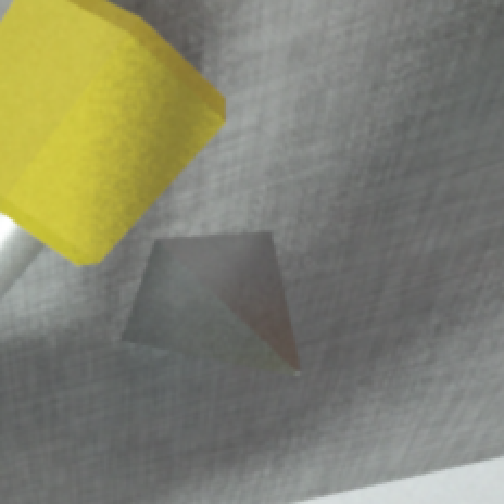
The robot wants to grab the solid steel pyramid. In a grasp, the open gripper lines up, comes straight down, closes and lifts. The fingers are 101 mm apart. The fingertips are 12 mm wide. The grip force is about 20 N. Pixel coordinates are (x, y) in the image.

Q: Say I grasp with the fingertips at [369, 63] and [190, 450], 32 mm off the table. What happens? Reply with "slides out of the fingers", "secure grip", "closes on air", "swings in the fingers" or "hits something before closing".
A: secure grip
